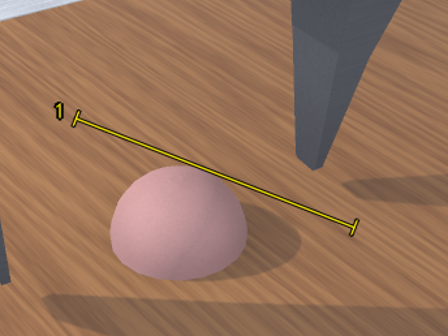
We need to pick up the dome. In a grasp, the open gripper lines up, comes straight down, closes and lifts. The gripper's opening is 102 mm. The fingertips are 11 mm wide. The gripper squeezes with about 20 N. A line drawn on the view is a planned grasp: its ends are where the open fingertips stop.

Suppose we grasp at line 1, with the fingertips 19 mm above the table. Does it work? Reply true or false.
false
